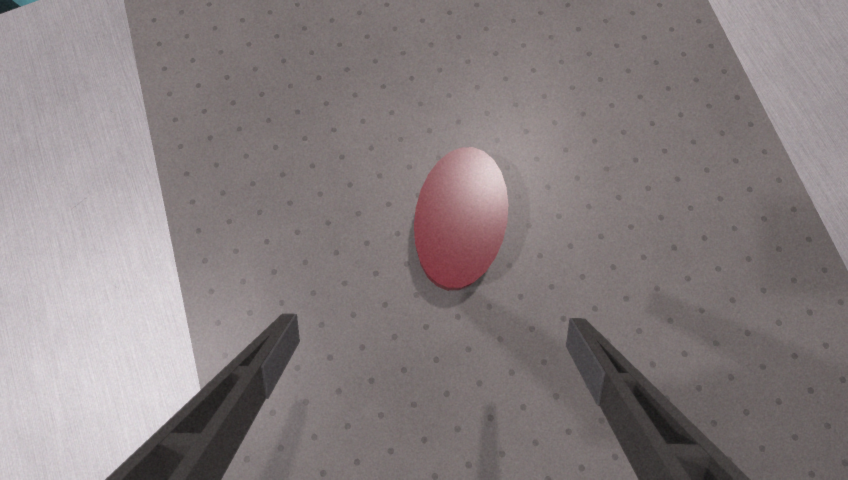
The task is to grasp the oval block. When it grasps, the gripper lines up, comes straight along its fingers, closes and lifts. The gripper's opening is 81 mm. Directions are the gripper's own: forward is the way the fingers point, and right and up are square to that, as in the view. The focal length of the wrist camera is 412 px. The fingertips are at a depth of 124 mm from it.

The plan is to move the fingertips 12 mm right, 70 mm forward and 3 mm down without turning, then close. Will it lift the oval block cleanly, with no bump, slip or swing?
No
